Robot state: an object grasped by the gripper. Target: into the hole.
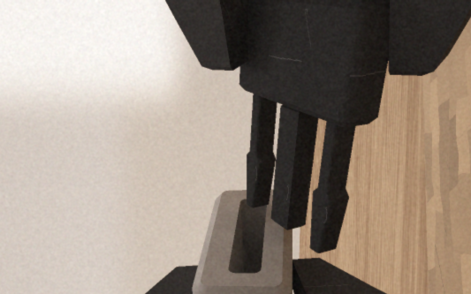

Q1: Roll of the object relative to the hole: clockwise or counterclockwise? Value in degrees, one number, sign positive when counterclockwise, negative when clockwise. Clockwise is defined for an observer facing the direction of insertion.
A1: 36
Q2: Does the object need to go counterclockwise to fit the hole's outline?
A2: No
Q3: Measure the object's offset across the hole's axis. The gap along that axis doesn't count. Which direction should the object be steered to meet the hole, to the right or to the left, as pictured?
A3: It should be steered to the left.
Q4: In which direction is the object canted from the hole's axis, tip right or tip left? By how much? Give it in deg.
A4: Left, 6 degrees
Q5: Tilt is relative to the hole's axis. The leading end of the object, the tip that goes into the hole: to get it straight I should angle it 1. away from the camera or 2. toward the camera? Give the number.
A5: 1
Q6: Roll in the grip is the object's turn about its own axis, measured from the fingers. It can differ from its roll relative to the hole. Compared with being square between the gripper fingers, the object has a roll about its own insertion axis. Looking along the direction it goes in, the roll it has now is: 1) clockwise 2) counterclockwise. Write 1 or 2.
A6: 1
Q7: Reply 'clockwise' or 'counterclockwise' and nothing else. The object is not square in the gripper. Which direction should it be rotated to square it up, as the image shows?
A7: counterclockwise
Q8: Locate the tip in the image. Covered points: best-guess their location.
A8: (287,224)
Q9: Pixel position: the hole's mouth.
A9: (249,231)
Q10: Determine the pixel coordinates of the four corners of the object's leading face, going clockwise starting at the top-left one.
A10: (245,203), (262,199), (337,248), (318,253)
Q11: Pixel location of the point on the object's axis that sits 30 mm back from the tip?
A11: (306,48)
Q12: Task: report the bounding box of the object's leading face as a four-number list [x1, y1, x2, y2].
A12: [245, 199, 337, 253]
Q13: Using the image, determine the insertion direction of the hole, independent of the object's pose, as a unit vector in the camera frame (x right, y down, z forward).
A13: [0.11, 0.83, 0.54]
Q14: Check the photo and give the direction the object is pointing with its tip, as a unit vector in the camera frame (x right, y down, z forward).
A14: [0.00, 0.87, 0.50]
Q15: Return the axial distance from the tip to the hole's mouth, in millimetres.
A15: 1.5 mm
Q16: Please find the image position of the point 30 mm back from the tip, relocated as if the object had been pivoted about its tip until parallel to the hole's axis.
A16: (286,51)
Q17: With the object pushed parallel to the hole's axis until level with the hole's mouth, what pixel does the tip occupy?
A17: (287,231)
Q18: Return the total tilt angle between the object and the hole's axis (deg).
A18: 7 degrees
